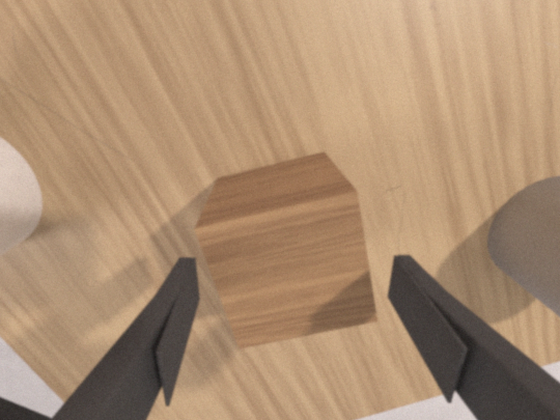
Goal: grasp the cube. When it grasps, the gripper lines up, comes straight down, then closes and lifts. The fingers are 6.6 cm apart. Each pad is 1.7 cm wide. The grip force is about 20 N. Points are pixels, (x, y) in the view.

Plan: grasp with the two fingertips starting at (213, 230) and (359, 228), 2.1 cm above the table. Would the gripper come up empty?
No
